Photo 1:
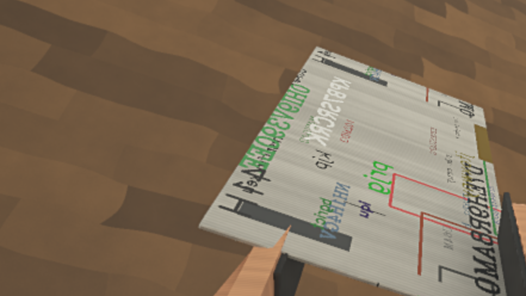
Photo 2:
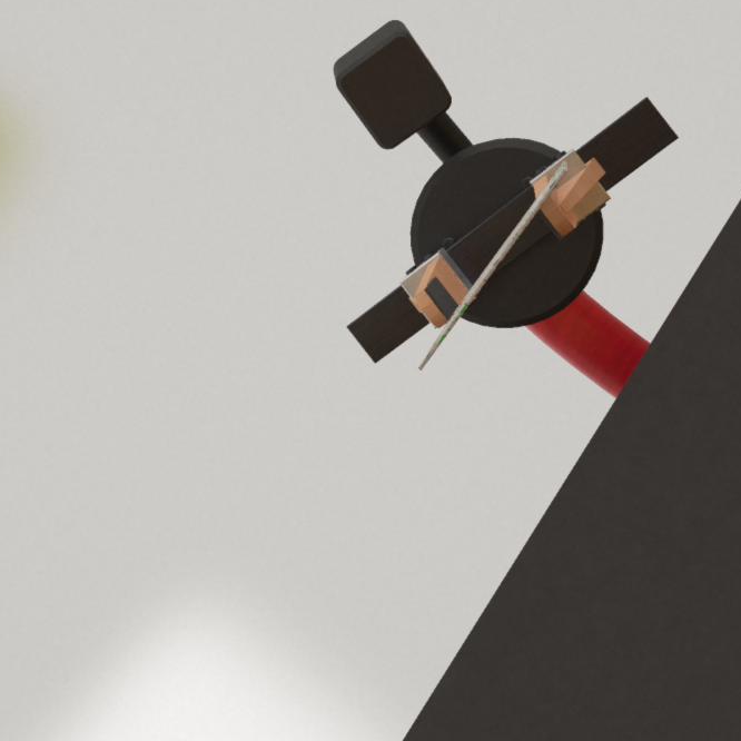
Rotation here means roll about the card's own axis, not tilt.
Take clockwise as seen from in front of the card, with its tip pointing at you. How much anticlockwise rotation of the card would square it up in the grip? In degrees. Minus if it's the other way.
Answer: -17.3
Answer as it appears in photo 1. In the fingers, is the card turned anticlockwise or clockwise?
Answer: Clockwise
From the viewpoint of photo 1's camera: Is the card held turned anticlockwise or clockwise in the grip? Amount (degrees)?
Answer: 17.3 degrees clockwise
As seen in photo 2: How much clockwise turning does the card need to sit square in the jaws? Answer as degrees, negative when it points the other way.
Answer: 17.3
